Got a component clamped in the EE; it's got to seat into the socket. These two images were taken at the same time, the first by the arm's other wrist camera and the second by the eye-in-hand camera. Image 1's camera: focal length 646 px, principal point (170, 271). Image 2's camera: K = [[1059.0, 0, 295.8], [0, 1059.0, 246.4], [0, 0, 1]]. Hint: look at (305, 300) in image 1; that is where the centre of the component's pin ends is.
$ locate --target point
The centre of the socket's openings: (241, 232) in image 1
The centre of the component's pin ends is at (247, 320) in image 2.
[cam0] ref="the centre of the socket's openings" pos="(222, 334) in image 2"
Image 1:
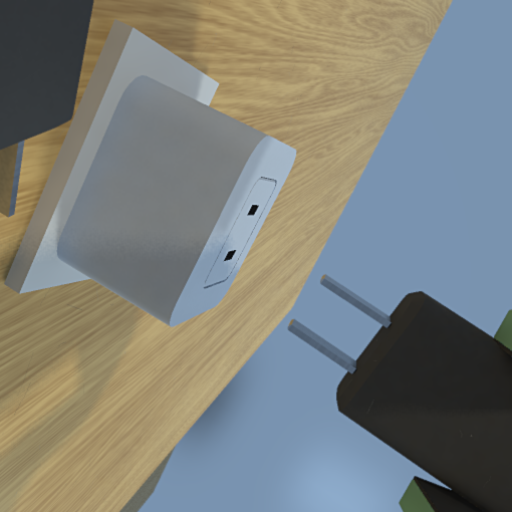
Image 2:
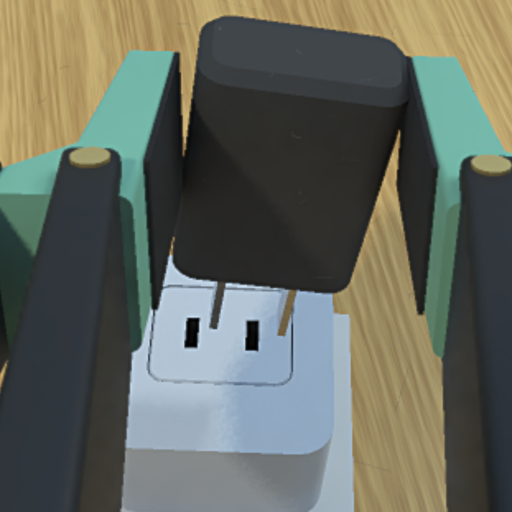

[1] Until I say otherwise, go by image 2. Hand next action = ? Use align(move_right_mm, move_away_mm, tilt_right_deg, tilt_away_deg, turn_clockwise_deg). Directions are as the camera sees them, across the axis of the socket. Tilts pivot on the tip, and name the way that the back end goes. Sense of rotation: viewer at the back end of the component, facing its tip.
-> align(-4.9, 10.9, -6, -6, 0)
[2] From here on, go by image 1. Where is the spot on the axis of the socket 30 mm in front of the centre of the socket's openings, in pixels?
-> (351, 292)
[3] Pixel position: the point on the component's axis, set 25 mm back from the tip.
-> (401, 365)
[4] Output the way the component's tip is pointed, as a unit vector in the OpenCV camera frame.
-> [-0.81, -0.56, 0.15]
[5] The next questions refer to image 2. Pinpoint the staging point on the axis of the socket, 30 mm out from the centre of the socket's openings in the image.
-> (223, 249)
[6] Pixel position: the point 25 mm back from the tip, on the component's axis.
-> (267, 230)
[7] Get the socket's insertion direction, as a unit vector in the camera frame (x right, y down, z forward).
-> [-0.06, 0.60, 0.80]
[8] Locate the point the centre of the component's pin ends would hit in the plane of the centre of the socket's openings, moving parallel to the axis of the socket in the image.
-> (244, 379)
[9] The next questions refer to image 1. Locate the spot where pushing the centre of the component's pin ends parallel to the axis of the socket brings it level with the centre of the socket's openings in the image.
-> (220, 253)
